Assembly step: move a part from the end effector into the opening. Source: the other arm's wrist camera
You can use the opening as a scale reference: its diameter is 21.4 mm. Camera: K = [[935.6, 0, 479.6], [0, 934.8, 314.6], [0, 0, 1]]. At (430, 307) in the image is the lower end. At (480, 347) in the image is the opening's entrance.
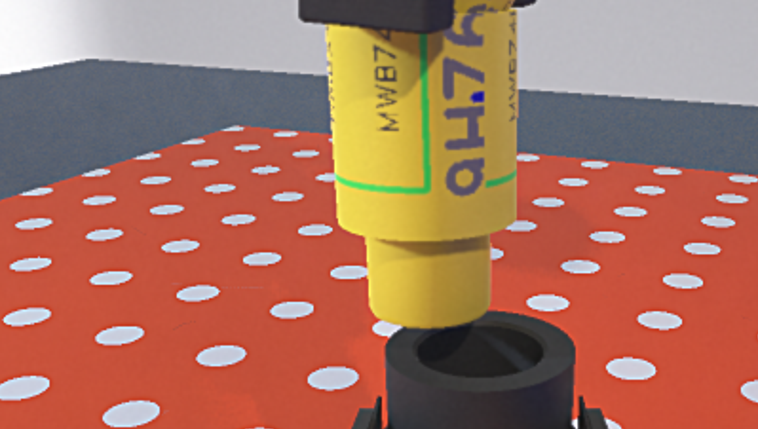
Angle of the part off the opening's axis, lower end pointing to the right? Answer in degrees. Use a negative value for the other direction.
0.5
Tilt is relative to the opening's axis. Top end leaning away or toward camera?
away
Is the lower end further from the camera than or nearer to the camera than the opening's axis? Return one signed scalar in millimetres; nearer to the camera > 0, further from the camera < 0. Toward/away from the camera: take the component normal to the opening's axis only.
-2.4
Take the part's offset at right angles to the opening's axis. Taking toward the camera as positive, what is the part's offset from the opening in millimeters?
-2.4 mm
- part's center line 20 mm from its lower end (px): (426, 189)
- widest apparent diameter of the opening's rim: 127 px
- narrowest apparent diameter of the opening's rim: 54 px
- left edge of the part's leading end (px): (373, 308)
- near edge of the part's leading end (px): (429, 327)
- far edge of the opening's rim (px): (478, 321)
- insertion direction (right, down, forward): [0.00, 0.92, 0.39]
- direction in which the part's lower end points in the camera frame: [0.01, 0.94, 0.35]
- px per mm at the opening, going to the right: 6.0
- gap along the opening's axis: 6.3 mm
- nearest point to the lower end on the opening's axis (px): (480, 312)
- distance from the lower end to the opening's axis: 8.6 mm
